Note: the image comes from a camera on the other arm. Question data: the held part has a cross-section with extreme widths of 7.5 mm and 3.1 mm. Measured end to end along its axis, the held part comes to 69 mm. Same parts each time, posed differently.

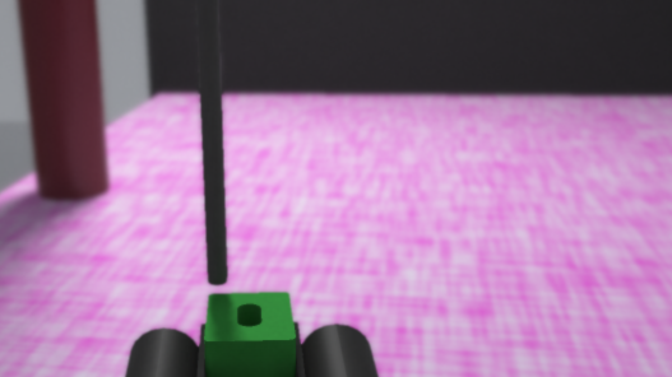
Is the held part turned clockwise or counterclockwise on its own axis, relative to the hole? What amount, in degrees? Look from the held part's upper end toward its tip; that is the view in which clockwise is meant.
0 degrees

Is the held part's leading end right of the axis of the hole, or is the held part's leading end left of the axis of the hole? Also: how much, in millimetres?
4.5 mm left

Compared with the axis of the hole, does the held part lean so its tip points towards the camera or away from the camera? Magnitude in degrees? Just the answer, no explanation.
0 degrees

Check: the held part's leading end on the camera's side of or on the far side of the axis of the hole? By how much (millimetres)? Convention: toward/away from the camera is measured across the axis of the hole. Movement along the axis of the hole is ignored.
8.3 mm to the far side

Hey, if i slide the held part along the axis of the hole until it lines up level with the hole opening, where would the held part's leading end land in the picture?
[218, 293]

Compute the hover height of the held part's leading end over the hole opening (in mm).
2.7

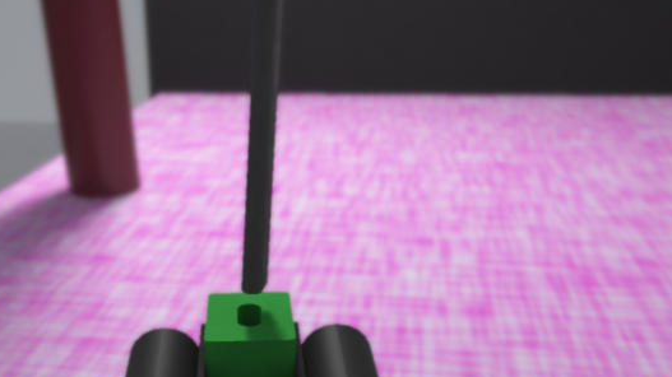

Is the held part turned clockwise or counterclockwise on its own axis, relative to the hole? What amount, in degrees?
11 degrees clockwise

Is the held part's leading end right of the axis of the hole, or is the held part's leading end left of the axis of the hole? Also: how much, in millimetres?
0.8 mm right

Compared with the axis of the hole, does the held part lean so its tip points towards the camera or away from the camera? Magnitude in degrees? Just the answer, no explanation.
6 degrees towards

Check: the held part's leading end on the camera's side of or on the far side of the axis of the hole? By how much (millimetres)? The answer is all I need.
1.6 mm to the far side

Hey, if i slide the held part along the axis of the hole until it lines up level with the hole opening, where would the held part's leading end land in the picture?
[255, 310]

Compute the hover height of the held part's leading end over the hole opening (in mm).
3.6
